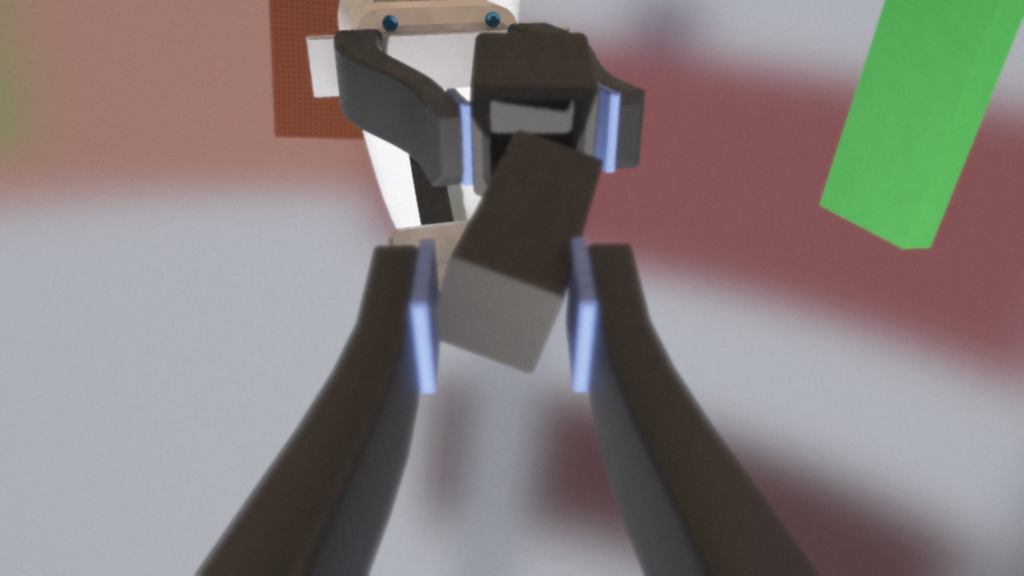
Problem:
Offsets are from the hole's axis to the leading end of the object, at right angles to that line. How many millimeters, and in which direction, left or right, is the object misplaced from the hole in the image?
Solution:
2.3 mm, right
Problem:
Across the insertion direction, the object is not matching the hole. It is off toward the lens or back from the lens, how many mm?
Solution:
Back from the lens, 1.2 mm.
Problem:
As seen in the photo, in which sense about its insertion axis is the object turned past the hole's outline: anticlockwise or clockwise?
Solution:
clockwise
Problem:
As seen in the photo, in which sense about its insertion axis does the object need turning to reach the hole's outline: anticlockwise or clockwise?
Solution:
anticlockwise
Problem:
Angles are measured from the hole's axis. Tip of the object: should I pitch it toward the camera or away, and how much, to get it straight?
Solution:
Toward, 2°
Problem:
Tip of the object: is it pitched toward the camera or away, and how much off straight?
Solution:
Away, 2°
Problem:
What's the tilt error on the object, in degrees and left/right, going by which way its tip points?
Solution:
14° right
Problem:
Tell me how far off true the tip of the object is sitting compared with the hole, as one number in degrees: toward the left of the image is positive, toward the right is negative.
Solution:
-14°
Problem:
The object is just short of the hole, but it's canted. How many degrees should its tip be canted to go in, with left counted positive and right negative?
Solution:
+14°
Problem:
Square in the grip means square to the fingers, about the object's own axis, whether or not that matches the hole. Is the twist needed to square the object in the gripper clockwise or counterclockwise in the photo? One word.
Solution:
counterclockwise
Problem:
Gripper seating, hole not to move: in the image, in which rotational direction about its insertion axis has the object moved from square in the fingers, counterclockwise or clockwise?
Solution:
Clockwise
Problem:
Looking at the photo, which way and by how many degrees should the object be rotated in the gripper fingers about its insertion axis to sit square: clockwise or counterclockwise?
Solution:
counterclockwise, 15°
